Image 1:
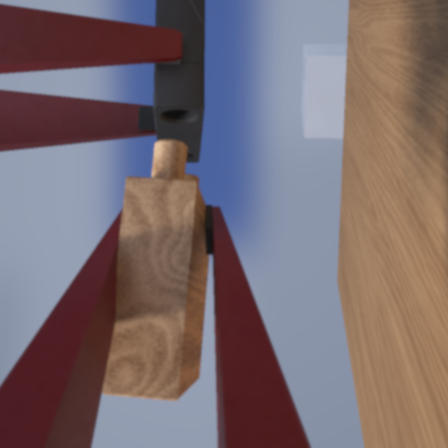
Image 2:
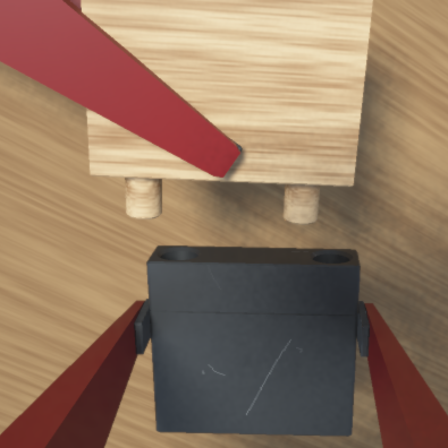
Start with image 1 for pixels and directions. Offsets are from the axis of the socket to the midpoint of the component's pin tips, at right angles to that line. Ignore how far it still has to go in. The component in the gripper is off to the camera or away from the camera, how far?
To the camera, 7.4 mm.
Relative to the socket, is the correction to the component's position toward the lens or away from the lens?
Away from the lens
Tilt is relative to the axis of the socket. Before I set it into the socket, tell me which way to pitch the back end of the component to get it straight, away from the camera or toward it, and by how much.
Toward the camera by 3°
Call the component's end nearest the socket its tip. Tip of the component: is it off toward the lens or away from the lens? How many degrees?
Toward the lens, 3°
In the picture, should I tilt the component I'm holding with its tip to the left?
Yes
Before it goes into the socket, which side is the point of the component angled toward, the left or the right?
It's angled toward the right.
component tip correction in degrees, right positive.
-4
